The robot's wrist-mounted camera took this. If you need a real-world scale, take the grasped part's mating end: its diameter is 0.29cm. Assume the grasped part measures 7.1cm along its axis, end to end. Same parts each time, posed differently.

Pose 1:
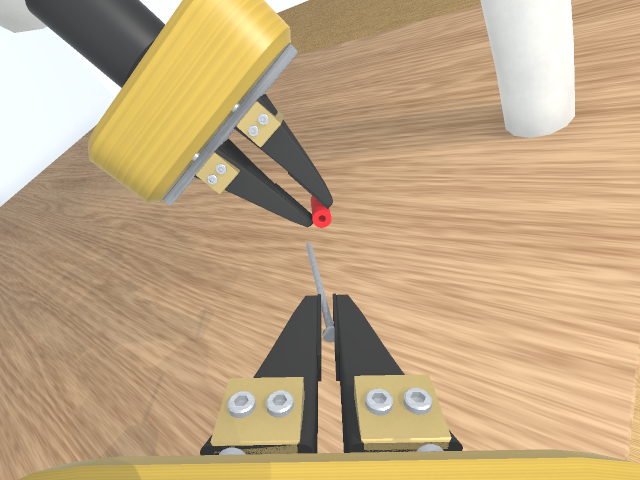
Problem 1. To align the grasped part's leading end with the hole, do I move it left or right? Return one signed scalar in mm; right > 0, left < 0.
9.3

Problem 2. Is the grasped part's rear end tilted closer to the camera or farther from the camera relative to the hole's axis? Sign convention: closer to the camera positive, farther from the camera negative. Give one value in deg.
-2
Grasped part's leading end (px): (308, 241)

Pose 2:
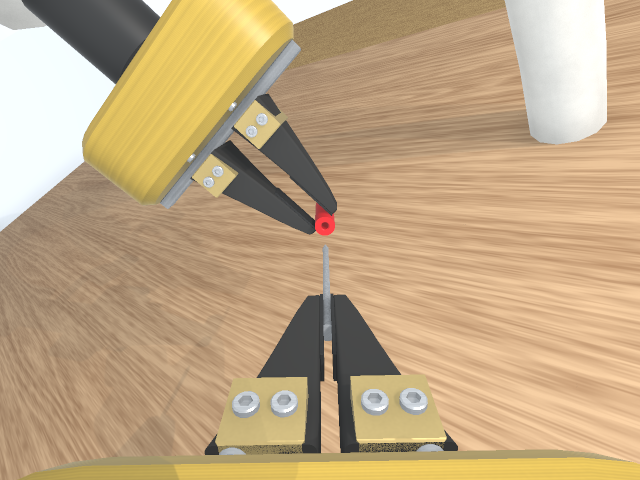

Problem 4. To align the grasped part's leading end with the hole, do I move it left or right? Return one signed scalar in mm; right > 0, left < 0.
0.0

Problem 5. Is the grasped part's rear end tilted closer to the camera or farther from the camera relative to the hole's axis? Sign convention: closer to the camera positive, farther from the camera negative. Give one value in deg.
0
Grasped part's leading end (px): (325, 244)

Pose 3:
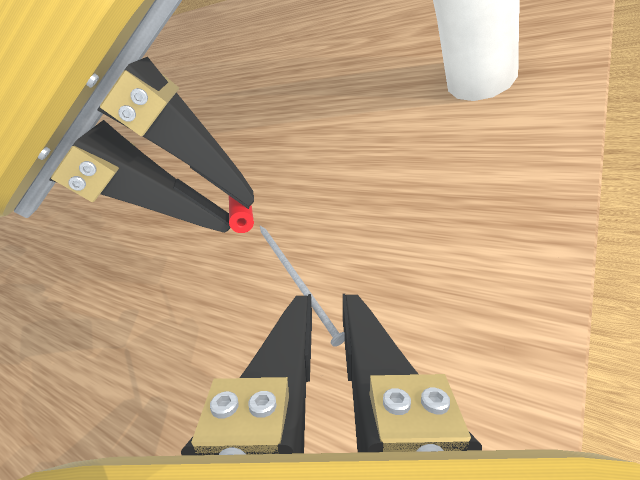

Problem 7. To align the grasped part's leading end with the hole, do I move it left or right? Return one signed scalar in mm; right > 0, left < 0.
-8.5

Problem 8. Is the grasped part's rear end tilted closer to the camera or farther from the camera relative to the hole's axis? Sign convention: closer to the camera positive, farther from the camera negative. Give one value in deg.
-11
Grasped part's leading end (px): (260, 225)

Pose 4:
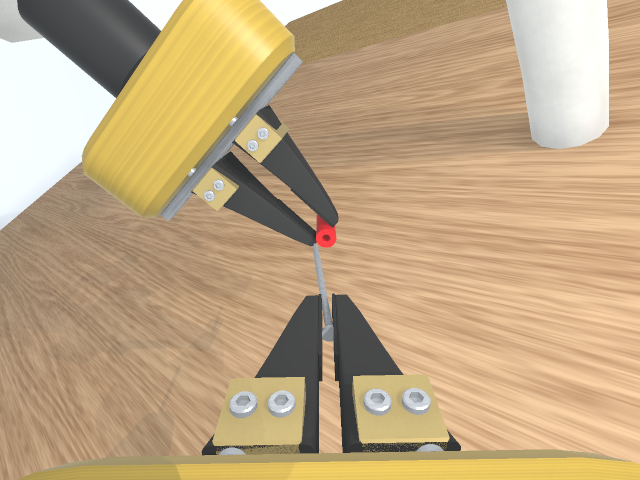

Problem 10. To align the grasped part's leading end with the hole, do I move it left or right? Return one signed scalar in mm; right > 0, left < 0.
6.3

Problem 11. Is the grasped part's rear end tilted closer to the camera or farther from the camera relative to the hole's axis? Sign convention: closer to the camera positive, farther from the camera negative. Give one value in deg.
0
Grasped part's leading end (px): (314, 243)

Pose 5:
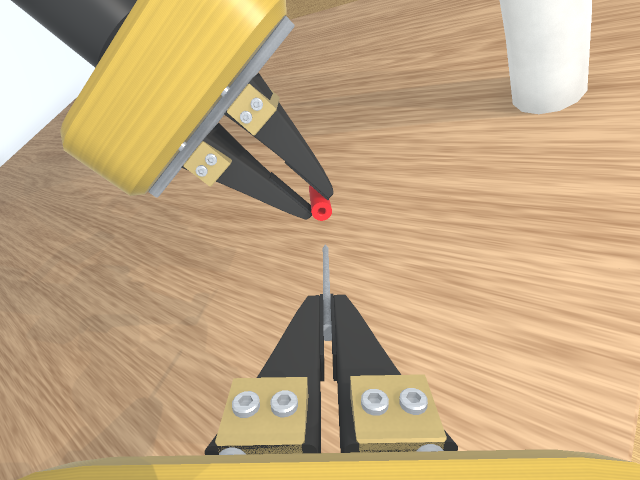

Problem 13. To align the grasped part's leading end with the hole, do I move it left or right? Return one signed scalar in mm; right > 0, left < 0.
1.1

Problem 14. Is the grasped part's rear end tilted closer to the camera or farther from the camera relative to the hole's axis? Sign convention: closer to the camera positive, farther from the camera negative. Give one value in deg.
6
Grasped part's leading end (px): (325, 244)
